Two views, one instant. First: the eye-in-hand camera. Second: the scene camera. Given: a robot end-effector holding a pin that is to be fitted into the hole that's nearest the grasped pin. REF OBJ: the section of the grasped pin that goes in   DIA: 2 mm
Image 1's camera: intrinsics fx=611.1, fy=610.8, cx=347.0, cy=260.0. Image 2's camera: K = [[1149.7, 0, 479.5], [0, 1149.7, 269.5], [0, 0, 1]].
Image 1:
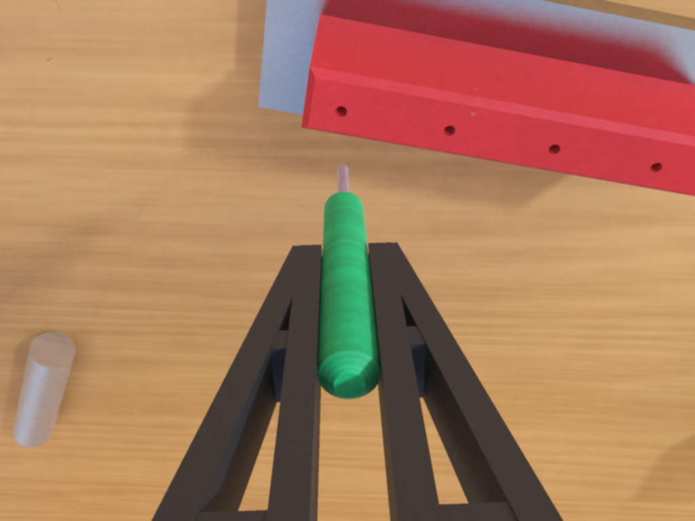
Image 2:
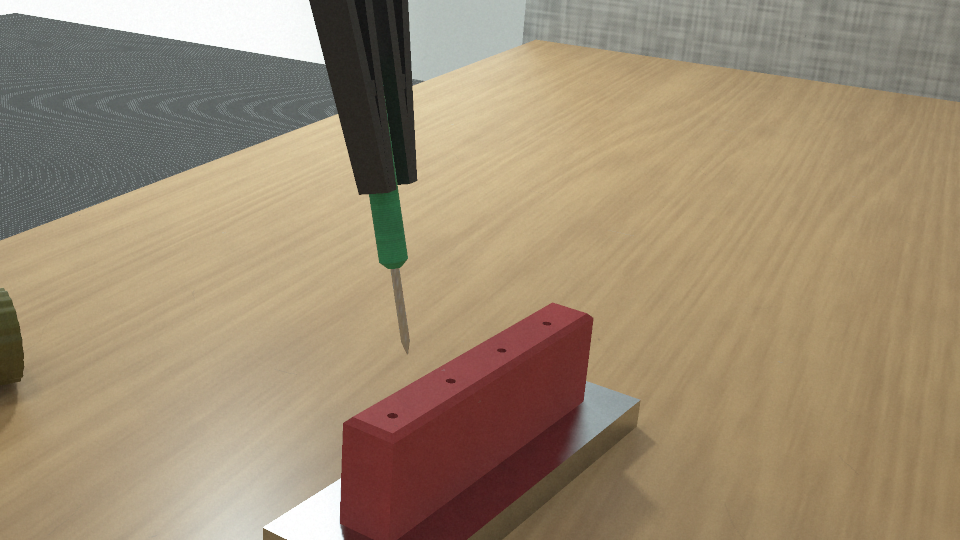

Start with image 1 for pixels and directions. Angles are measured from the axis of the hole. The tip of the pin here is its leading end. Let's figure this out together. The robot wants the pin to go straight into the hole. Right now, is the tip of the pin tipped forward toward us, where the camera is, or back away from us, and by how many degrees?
Back away from us, 14 degrees.
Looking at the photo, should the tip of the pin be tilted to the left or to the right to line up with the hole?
To the right.
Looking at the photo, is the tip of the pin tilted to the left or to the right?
To the left.
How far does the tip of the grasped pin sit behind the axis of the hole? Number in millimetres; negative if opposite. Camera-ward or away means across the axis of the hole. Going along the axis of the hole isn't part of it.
2
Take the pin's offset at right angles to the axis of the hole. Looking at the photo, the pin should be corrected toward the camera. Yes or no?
Yes
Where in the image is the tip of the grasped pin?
(342, 163)
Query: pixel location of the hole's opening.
(341, 111)
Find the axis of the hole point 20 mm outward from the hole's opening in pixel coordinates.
(335, 165)
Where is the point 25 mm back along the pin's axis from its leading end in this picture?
(344, 217)
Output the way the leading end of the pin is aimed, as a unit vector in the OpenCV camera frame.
[-0.02, -0.48, 0.88]
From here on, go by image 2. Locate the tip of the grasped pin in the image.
(407, 354)
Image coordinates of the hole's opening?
(392, 415)
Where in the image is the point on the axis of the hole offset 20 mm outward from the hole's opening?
(396, 337)
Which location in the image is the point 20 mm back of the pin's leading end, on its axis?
(394, 268)
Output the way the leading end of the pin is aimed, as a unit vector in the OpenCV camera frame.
[0.13, 0.97, 0.21]
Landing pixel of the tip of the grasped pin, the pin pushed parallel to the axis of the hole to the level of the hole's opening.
(403, 416)
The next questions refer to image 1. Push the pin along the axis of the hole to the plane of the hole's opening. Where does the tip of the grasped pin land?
(346, 121)
